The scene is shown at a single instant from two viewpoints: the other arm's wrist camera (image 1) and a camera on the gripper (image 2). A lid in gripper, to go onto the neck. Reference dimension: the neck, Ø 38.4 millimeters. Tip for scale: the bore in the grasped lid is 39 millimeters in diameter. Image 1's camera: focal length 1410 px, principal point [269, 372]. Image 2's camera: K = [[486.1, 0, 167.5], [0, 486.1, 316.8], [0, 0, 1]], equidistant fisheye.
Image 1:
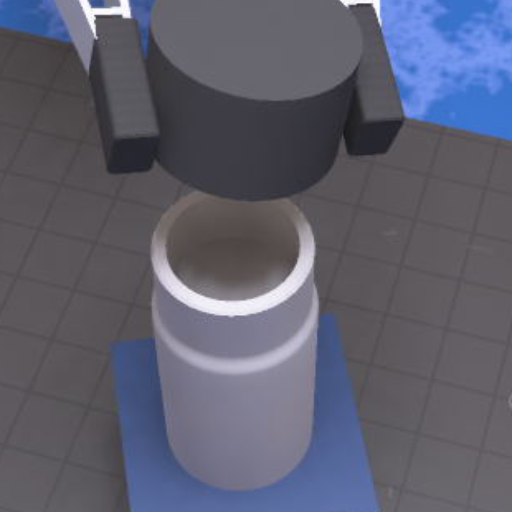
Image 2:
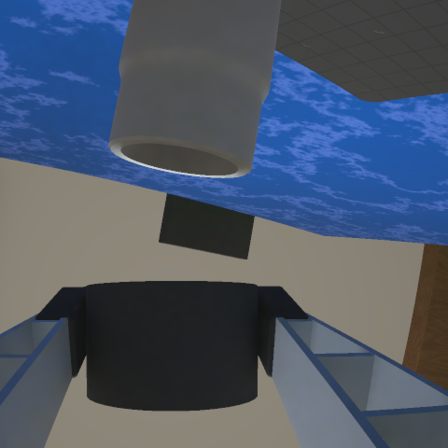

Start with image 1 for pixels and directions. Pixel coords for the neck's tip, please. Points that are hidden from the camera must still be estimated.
[232, 245]
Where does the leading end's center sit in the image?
[240, 131]
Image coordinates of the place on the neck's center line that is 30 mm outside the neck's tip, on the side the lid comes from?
[229, 162]
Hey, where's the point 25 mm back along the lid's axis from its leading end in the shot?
[255, 38]
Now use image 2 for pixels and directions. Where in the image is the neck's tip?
[179, 160]
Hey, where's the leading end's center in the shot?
[171, 285]
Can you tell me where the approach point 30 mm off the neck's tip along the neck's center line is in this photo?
[160, 271]
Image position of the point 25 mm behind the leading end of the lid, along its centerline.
[172, 384]
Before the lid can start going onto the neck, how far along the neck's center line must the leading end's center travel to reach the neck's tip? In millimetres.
33 mm
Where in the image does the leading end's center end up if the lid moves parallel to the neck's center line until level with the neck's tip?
[193, 158]
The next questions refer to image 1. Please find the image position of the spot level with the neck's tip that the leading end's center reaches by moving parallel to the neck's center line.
[242, 224]
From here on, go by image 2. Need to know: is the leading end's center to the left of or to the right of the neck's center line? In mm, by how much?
right, 4 mm
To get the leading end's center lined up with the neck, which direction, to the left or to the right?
left
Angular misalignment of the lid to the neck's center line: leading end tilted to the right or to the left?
left
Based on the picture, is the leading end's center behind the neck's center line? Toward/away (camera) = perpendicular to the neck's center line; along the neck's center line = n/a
no
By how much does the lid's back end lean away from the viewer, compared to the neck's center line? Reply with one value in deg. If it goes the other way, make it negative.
-5
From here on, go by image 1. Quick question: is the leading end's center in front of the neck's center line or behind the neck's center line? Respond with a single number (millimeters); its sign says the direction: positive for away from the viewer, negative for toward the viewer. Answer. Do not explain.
+6
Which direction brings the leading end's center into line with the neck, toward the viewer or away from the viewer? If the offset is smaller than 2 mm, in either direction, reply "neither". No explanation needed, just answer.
toward
